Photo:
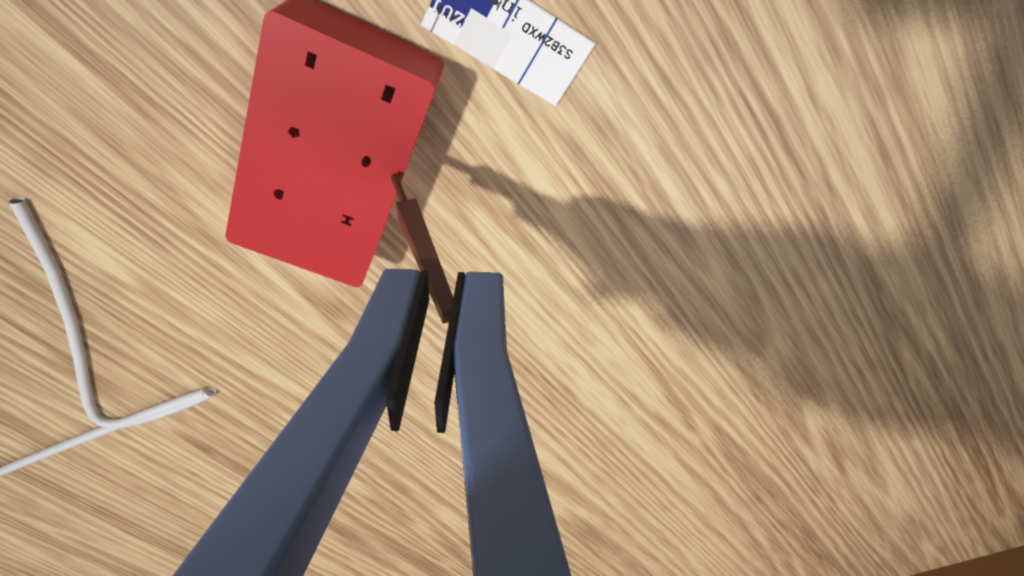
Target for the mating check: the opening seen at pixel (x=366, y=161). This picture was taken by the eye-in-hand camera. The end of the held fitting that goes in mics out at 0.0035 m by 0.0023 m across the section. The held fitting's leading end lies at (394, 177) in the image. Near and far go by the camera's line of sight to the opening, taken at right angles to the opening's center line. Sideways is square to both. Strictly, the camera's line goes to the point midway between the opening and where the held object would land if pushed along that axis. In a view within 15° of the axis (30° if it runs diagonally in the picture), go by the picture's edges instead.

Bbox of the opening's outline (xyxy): [361, 155, 371, 167]
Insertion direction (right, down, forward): [0.03, -0.61, 0.79]
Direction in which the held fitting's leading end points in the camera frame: [-0.36, -0.73, 0.58]
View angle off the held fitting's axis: 40°
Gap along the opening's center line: 2.0 mm
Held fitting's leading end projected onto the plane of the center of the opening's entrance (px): (395, 174)
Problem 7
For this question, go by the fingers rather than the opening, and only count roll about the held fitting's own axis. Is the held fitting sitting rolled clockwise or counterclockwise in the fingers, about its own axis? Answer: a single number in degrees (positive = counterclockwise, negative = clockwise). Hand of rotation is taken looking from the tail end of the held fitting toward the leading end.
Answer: -3
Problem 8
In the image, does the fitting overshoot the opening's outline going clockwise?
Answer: No.
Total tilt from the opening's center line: 27°
